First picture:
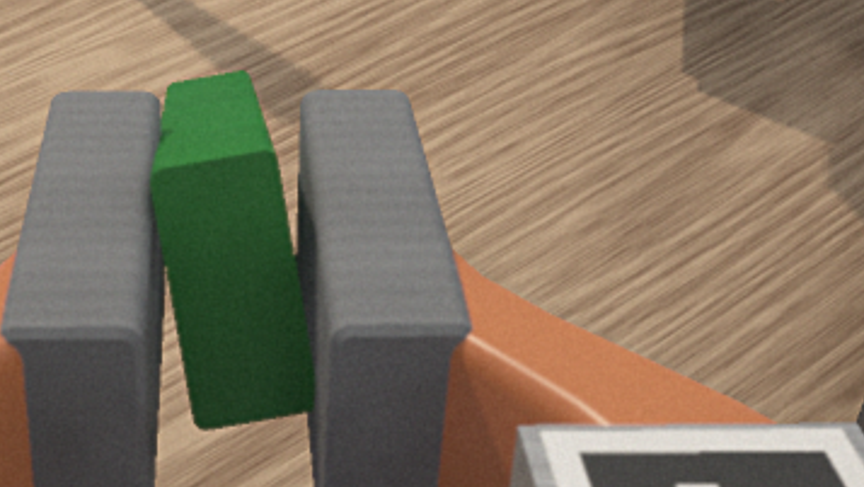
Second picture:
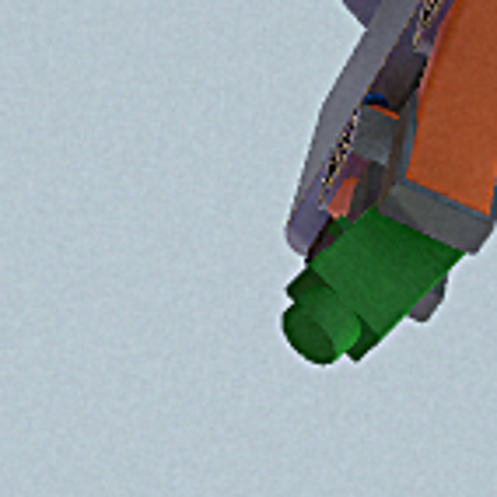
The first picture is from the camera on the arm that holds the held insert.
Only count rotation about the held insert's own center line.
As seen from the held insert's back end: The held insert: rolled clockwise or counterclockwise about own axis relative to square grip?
Counterclockwise
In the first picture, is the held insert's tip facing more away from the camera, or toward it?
Away
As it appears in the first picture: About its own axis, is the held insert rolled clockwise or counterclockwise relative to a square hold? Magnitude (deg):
Counterclockwise, 10 degrees
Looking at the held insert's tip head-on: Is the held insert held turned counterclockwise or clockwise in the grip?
Clockwise
